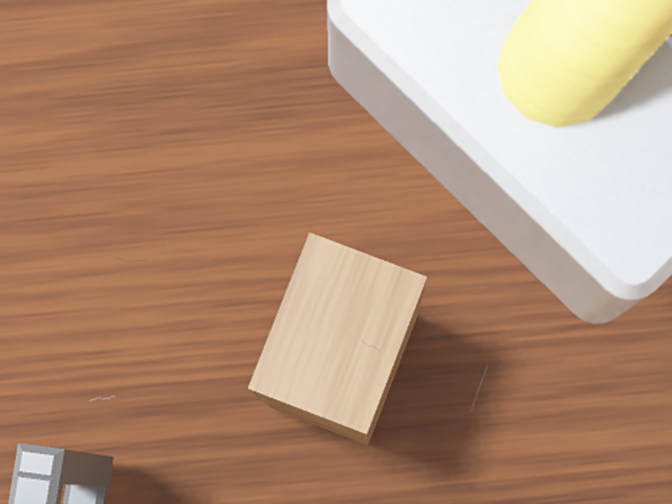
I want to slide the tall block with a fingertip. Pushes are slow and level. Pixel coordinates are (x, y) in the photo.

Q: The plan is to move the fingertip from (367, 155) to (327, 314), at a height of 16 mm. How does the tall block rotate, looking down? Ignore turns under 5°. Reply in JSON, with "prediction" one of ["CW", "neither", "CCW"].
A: {"prediction": "CCW"}

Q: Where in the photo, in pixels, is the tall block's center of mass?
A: (341, 348)

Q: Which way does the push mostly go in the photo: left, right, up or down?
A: down
